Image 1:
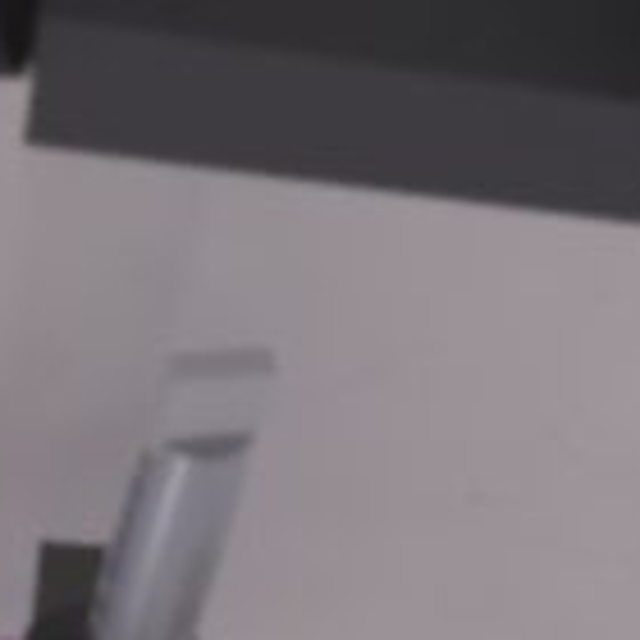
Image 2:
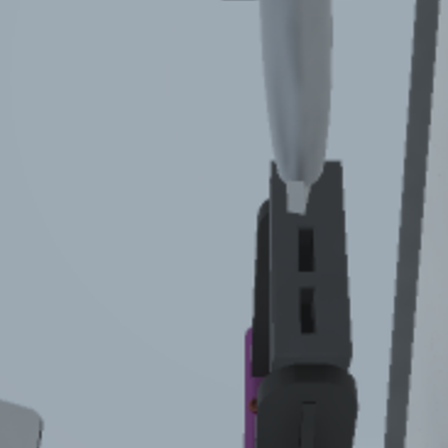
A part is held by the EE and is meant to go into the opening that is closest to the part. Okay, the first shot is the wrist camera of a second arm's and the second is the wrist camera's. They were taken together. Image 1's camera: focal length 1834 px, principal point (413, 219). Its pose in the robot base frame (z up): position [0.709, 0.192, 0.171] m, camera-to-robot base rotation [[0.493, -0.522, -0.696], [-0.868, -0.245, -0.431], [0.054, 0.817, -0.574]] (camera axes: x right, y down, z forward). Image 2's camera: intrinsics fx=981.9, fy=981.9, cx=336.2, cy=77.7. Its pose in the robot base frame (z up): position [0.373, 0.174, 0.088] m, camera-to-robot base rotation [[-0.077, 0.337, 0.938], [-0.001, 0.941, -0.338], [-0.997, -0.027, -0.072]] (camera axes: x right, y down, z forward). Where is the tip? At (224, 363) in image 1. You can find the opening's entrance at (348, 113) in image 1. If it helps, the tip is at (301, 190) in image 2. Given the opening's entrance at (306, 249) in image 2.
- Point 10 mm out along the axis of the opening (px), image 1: (322, 183)
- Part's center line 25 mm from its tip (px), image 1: (184, 493)
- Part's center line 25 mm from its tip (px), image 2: (299, 126)
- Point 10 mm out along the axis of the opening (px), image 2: (308, 230)
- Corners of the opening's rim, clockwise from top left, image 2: (298, 228), (313, 228), (314, 270), (299, 270)
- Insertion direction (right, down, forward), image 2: [-0.08, 0.57, 0.82]
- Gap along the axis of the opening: 36.5 mm
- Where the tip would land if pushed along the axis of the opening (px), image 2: (292, 265)
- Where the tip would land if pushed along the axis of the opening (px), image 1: (299, 138)
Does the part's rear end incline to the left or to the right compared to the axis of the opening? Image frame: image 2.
Left
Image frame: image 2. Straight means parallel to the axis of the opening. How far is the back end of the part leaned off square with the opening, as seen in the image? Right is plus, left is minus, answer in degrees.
-4°
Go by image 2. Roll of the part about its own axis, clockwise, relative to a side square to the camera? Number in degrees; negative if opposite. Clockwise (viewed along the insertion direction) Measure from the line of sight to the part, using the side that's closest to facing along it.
12
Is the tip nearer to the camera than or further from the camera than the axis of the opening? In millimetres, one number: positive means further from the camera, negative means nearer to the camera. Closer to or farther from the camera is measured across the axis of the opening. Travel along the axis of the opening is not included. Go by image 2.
-4.4
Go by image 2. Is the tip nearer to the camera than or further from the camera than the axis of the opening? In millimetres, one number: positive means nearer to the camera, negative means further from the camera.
4.4
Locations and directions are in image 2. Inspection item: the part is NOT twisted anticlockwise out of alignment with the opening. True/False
True
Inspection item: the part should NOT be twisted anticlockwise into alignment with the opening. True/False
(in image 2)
False
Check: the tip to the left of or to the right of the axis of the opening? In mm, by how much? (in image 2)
2.7 mm left
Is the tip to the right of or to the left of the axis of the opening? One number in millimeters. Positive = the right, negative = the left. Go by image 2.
-2.7
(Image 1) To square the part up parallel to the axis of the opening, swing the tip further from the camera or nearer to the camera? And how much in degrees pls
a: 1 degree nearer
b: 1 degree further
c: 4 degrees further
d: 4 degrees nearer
d
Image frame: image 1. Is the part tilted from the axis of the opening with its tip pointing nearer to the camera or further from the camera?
Further
